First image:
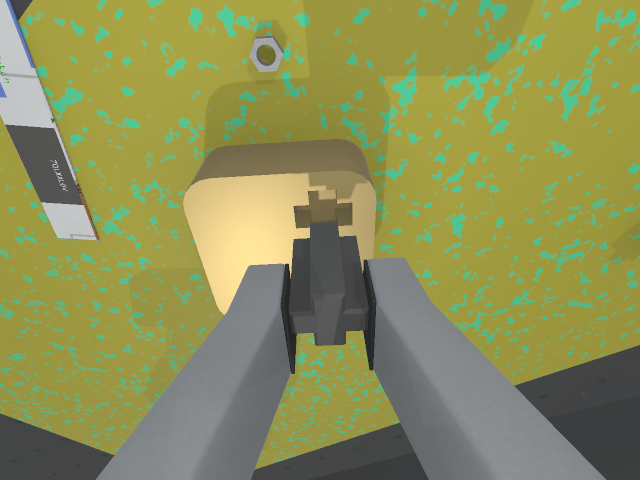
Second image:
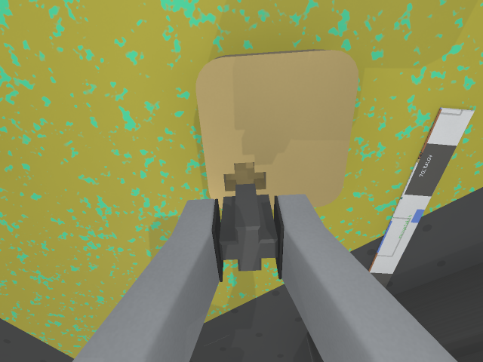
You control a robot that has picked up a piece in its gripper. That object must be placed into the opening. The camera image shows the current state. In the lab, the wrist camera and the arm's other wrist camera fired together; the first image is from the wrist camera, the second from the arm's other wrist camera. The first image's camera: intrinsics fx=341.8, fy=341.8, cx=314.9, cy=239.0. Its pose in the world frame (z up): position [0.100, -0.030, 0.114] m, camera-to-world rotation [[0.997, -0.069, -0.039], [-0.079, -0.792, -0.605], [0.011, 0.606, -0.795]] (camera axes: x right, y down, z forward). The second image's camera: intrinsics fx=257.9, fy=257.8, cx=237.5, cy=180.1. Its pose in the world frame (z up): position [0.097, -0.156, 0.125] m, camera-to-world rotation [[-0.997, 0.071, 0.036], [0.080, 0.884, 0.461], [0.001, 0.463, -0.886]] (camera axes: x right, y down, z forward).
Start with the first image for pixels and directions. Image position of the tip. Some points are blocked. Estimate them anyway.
(325, 245)
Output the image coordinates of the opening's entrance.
(323, 215)
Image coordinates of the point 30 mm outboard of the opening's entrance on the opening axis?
(326, 273)
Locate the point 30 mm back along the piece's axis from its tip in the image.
(329, 323)
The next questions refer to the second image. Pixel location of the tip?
(246, 202)
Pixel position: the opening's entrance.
(245, 181)
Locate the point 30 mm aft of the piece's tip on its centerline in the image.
(248, 251)
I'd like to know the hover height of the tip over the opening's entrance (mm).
18.0 mm
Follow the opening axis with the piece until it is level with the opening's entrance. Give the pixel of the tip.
(245, 182)
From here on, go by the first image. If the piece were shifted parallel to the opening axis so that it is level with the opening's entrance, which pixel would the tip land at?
(323, 214)
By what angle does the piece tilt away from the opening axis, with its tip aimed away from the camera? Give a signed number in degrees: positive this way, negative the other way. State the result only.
0
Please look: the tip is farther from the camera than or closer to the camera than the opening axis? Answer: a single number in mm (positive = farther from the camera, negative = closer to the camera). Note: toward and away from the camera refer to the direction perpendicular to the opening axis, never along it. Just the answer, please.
-0.6
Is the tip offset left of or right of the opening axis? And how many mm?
0.0 mm
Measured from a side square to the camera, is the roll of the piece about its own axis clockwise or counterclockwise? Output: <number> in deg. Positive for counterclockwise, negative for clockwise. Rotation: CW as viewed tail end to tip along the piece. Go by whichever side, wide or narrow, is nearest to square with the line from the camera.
0
